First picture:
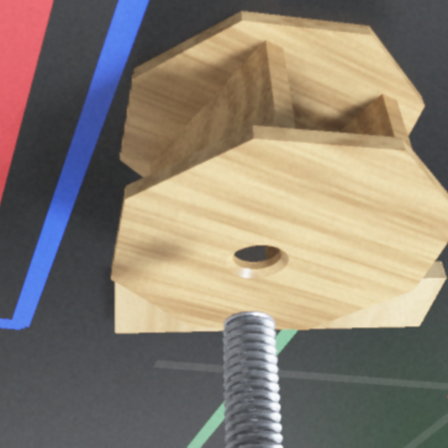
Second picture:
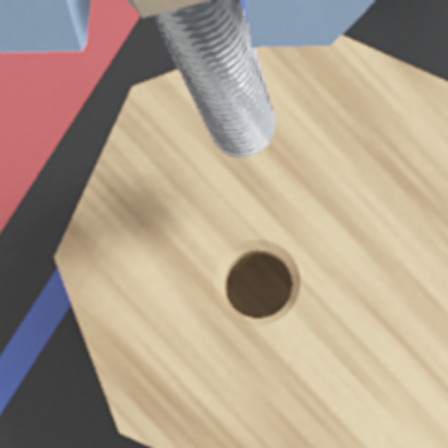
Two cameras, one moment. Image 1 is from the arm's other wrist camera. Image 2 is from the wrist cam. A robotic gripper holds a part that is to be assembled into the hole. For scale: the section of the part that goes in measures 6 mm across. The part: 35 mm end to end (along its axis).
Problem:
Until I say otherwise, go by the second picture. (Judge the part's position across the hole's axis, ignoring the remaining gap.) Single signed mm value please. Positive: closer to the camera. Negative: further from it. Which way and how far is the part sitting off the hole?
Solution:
-9.7
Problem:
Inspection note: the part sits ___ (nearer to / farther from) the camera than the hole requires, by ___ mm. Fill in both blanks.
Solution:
Farther from, 9.7 mm
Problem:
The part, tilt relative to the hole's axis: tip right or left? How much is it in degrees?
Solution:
right, 1.8 degrees
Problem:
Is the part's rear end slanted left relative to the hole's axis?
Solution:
yes
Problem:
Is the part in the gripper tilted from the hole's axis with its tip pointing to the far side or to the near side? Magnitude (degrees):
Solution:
near side, 0.9 degrees
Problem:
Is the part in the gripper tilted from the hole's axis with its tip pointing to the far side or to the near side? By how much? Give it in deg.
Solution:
near side, 0.9 degrees
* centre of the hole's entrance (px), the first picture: [257, 261]
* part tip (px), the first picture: [248, 322]
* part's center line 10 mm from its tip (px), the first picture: [252, 417]
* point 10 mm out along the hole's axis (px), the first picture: [264, 334]
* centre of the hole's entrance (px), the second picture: [257, 282]
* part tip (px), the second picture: [242, 125]
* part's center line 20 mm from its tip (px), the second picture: [197, 6]
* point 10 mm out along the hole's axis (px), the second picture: [245, 254]
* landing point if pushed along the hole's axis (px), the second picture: [257, 177]
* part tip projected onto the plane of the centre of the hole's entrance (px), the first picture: [241, 221]
